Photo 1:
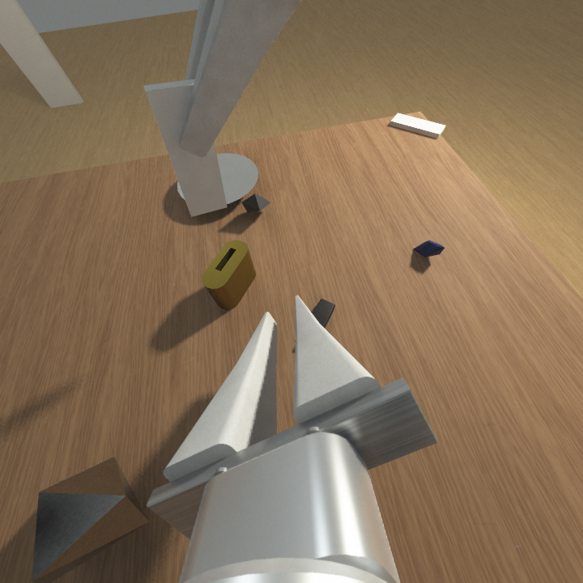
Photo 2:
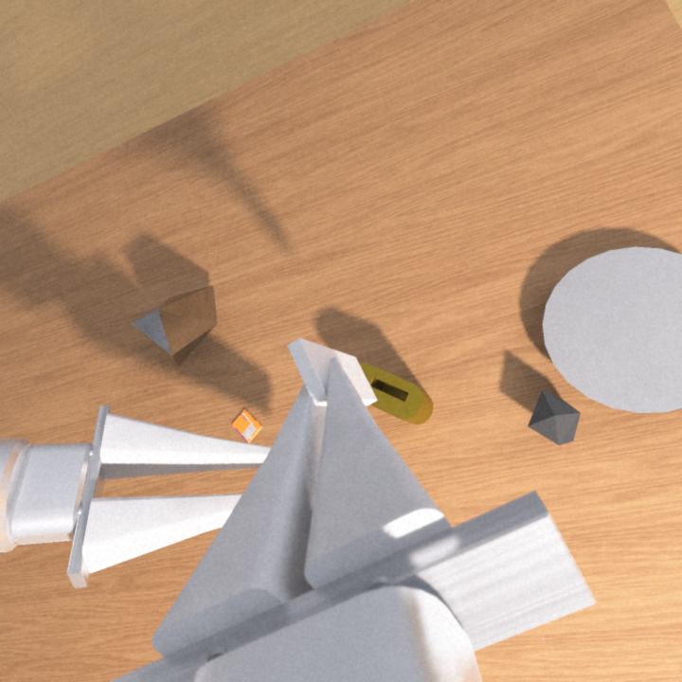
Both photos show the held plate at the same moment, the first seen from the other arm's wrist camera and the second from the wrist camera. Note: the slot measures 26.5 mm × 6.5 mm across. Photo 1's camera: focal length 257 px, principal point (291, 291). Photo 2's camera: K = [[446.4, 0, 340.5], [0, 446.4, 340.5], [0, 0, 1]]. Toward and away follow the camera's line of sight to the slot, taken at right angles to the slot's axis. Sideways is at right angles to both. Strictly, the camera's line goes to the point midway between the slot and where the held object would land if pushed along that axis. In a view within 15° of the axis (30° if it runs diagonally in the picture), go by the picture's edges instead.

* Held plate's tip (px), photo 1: (208, 209)
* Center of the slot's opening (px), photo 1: (225, 259)
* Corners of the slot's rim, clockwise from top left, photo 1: (230, 247), (236, 249), (220, 271), (214, 268)
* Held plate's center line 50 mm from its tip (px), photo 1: (188, 139)
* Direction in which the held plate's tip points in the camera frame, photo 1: [-0.06, 0.51, 0.86]
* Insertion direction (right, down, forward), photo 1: [0.06, 0.49, 0.87]
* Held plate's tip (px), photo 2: (361, 381)
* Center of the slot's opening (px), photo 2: (388, 389)
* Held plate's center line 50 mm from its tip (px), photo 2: (329, 375)
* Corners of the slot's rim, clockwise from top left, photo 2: (373, 377), (408, 392), (404, 401), (369, 385)
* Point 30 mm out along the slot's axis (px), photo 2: (376, 381)
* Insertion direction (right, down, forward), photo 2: [0.35, 0.25, 0.91]
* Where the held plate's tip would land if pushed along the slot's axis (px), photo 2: (389, 395)
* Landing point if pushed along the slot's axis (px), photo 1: (230, 258)

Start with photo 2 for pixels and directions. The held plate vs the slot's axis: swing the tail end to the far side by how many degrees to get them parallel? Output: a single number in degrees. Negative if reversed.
5

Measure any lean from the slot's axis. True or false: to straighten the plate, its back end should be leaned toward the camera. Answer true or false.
false

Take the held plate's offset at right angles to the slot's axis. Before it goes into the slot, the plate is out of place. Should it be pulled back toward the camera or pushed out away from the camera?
Pushed out

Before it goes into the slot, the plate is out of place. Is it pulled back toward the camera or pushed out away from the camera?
Pulled back

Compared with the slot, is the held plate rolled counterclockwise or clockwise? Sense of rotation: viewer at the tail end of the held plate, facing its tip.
Clockwise

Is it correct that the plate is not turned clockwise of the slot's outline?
No

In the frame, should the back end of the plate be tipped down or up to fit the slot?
up

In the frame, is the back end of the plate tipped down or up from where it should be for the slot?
down

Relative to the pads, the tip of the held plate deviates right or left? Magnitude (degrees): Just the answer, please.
Right, 3 deg

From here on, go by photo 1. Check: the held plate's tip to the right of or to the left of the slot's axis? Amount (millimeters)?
Right, 4.0 mm

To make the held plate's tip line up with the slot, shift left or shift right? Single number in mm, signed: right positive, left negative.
-4.0
